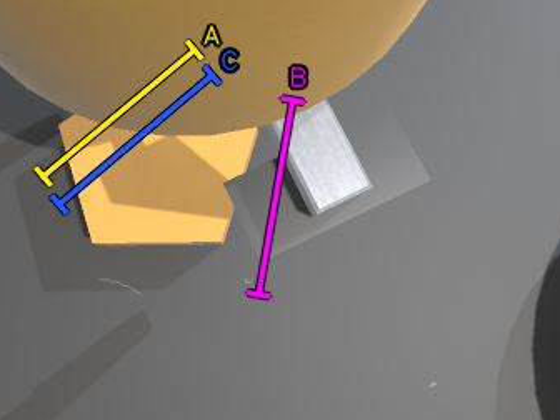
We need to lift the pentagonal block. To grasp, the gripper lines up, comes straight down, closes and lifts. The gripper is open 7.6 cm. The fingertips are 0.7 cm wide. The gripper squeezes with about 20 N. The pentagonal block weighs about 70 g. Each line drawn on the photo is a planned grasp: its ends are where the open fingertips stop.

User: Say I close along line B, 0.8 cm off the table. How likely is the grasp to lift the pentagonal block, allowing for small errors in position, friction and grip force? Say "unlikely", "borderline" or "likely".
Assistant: unlikely
